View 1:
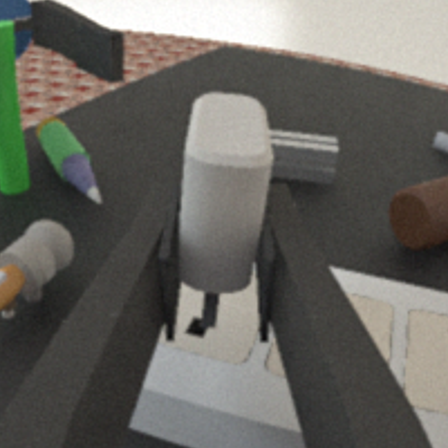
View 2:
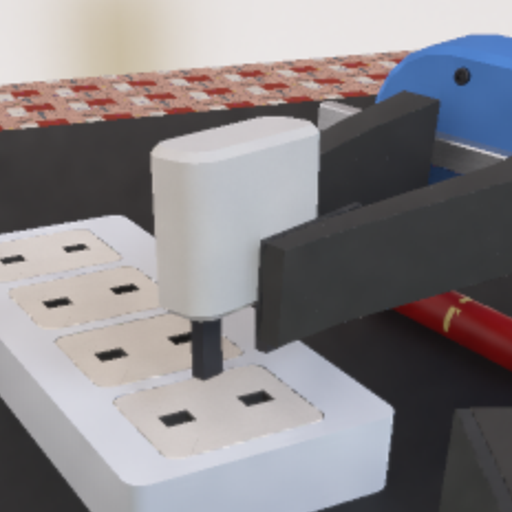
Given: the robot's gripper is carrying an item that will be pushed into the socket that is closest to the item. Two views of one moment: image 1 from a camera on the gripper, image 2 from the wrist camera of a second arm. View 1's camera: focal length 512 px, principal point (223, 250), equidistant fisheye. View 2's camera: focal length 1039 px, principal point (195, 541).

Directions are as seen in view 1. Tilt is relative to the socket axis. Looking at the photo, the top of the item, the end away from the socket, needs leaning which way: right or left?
left
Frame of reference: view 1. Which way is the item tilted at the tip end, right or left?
Left
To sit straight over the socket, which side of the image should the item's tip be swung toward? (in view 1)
Right
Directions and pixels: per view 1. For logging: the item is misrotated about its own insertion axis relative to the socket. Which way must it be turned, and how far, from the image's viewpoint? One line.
clockwise 17 degrees
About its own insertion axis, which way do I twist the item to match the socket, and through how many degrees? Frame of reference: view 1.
Clockwise, through 17 degrees.
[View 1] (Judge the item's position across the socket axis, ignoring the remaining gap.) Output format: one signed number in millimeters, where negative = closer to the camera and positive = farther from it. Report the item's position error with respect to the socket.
-7
